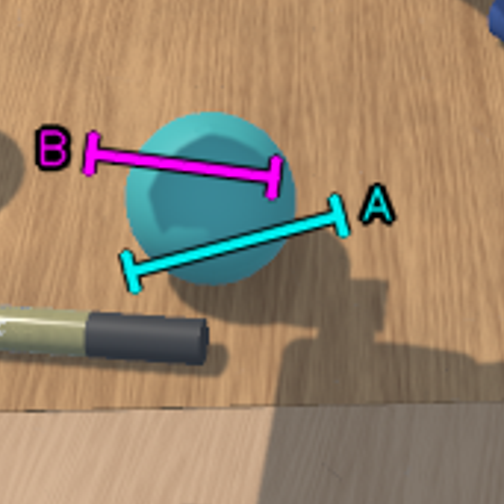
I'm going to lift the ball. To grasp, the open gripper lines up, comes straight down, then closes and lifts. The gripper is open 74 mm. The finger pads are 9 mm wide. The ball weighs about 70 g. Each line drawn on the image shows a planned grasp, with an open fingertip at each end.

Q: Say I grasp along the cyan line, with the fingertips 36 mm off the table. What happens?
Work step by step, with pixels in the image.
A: Open fingertips: [130, 272] and [338, 215]
Way in: clear.
The fingers overlap it by 7 mm from their tips.
They only catch its edge, so the first finger pushes it aside.
Answer: A finger catches its edge, and pushes it aside.
